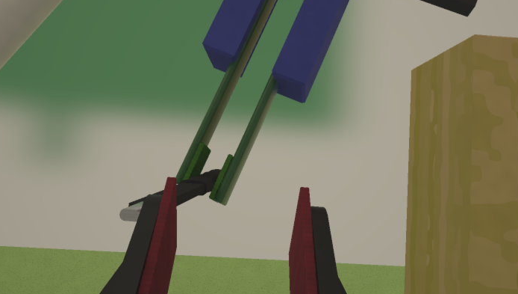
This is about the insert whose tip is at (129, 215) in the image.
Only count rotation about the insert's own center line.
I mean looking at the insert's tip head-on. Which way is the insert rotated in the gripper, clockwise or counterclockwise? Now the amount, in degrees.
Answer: 19° counterclockwise
